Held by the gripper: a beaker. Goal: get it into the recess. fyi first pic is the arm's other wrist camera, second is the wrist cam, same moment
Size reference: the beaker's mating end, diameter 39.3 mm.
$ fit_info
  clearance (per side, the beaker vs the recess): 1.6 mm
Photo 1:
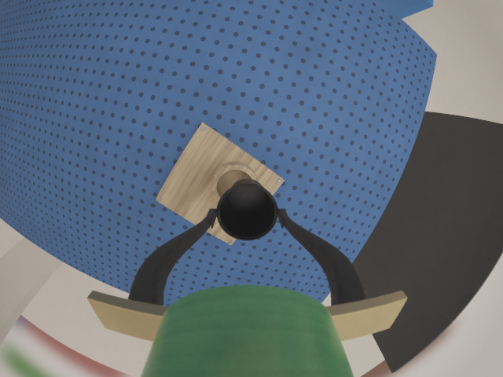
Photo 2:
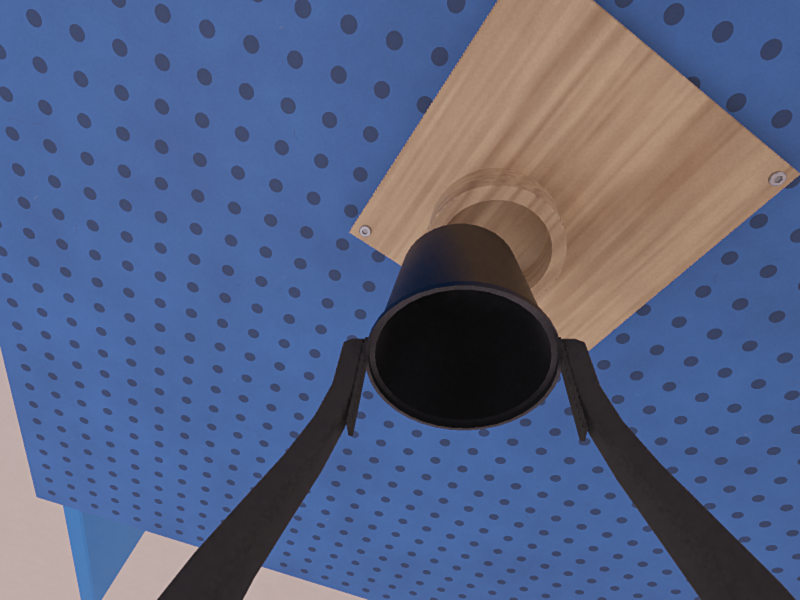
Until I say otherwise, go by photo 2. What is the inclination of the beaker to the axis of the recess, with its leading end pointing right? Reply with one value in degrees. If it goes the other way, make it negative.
-3

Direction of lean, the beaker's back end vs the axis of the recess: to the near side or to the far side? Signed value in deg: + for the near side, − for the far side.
-4

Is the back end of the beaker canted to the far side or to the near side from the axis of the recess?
far side

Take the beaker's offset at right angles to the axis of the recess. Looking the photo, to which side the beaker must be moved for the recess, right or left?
Right

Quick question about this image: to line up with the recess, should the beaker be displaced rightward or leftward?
It should be displaced rightward.

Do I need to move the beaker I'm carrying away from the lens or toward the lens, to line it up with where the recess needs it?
I need to move it away from the lens.
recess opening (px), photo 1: (235, 187)
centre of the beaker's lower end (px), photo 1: (247, 196)
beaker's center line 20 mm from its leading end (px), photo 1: (247, 203)
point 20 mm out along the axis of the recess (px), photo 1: (235, 194)
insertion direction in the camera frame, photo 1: [-0.06, -0.35, 0.93]
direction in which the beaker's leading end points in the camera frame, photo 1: [0.00, -0.29, 0.96]
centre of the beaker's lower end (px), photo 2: (458, 275)
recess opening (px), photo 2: (493, 253)
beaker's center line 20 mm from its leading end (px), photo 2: (459, 310)
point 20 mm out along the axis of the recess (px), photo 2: (494, 279)
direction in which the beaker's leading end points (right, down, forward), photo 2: [0.08, -0.58, 0.81]
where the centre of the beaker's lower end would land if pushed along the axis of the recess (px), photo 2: (461, 247)
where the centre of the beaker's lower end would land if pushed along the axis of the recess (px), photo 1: (246, 189)
